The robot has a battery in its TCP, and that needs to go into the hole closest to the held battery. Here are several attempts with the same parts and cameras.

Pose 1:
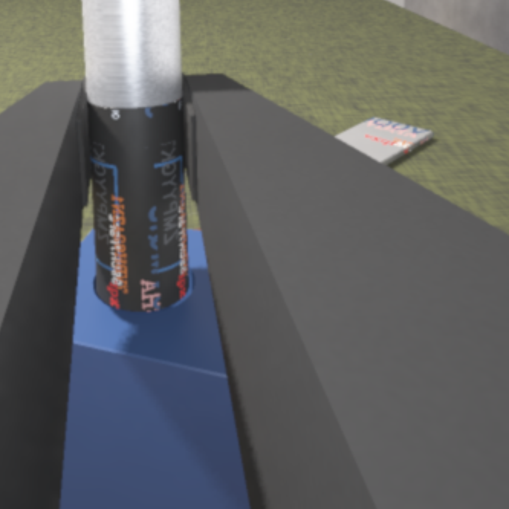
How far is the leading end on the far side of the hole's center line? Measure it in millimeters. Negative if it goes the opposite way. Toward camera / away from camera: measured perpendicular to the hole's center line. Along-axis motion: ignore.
-5.2

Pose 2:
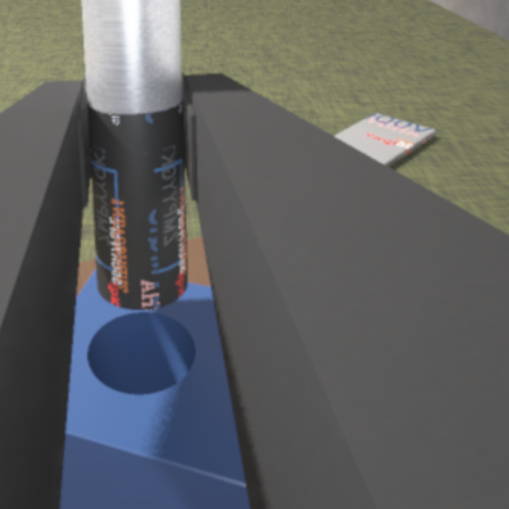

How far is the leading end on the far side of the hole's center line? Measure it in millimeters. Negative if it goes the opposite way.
+5.6

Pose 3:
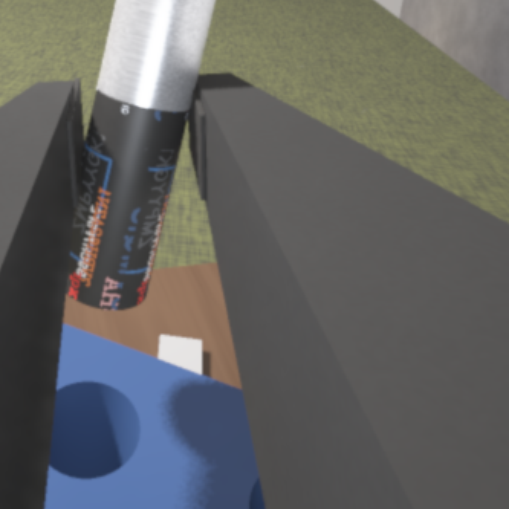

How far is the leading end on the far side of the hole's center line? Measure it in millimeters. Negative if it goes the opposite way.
+6.1

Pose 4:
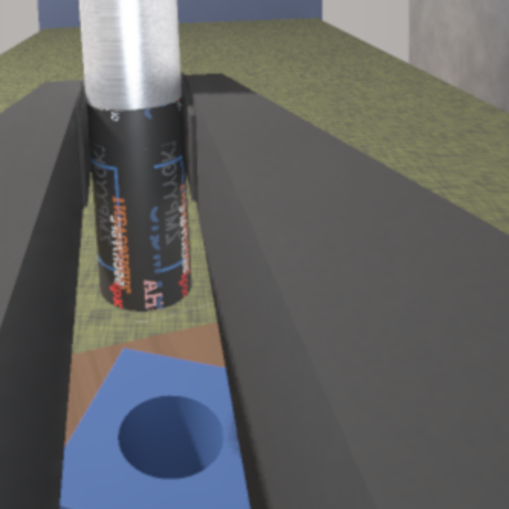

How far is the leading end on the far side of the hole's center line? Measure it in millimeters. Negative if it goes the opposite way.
+1.9
